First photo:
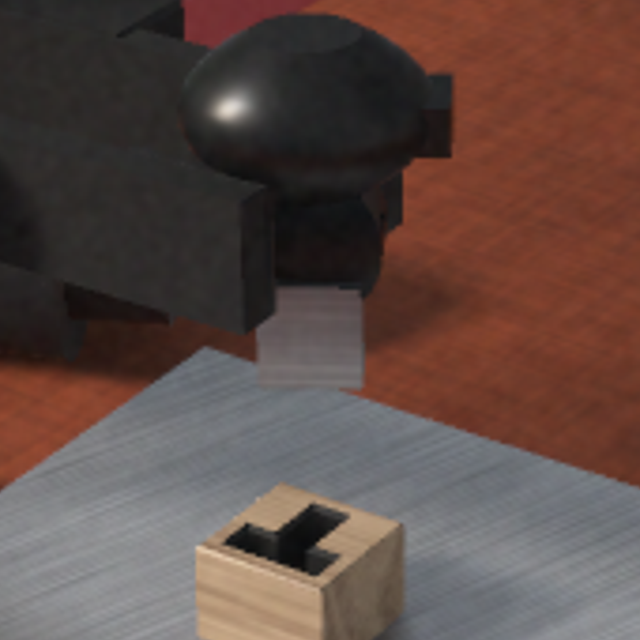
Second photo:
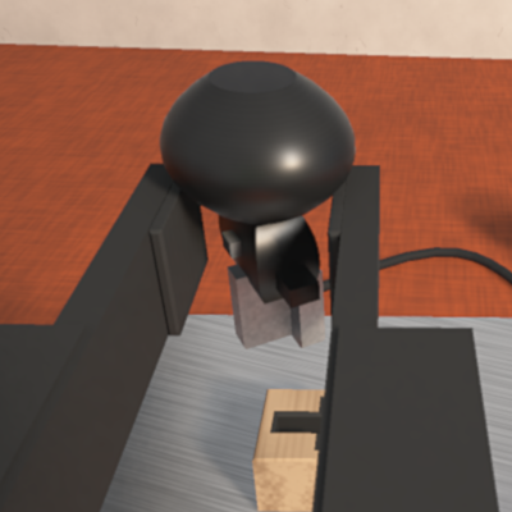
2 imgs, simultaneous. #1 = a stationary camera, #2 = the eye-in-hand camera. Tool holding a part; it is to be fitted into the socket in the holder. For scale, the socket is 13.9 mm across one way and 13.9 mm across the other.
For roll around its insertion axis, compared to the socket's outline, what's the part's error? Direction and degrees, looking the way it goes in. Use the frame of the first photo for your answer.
Counterclockwise 29°

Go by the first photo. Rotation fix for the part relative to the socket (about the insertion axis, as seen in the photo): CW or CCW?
CW

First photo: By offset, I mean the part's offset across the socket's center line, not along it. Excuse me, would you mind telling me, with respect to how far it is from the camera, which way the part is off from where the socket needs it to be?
Too far from the camera

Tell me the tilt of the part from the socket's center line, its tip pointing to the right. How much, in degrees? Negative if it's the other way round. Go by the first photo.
+1

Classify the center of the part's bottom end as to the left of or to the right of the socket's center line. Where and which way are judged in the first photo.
right

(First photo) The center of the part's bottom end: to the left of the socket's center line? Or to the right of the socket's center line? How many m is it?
0.002 m right

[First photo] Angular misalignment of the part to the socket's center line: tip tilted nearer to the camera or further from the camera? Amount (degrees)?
1° nearer

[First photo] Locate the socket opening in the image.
(300, 534)

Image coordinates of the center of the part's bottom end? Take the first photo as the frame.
(314, 365)

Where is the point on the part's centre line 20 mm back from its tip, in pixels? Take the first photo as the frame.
(311, 230)

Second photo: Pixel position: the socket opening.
(310, 422)

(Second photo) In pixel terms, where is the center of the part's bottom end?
(275, 332)

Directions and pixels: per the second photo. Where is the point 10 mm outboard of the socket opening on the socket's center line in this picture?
(308, 384)

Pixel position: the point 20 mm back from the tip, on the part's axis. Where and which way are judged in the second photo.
(267, 238)

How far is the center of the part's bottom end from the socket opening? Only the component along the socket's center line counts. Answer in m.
0.023 m

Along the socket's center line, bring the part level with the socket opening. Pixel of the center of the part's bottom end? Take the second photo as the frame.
(283, 425)

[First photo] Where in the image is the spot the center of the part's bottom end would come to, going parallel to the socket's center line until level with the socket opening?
(316, 515)
